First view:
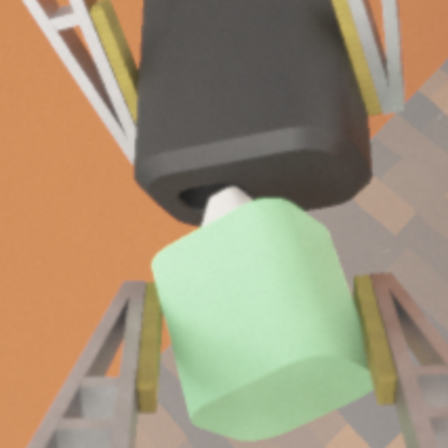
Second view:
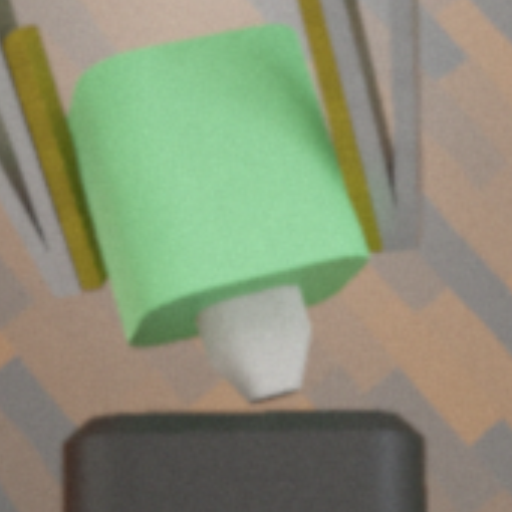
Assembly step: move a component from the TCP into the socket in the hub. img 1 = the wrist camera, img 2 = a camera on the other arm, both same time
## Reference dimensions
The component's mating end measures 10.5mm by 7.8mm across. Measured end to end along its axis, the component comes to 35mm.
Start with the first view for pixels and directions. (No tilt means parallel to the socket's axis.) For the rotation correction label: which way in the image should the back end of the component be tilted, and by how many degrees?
Left, 14°

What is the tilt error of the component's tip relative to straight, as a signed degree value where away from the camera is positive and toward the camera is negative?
+6°

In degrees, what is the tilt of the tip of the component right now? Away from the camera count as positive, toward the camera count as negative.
+6°

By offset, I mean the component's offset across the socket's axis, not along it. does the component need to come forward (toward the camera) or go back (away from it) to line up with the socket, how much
back, 4.7 mm

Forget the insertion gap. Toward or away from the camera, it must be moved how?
Away from the camera

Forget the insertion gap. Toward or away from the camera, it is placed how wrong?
Too much toward the camera

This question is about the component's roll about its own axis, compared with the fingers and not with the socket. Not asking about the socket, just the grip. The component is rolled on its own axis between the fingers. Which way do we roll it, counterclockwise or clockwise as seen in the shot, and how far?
Clockwise, 32°

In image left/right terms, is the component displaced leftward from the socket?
No

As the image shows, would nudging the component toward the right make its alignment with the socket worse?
Yes

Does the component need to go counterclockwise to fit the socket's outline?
No
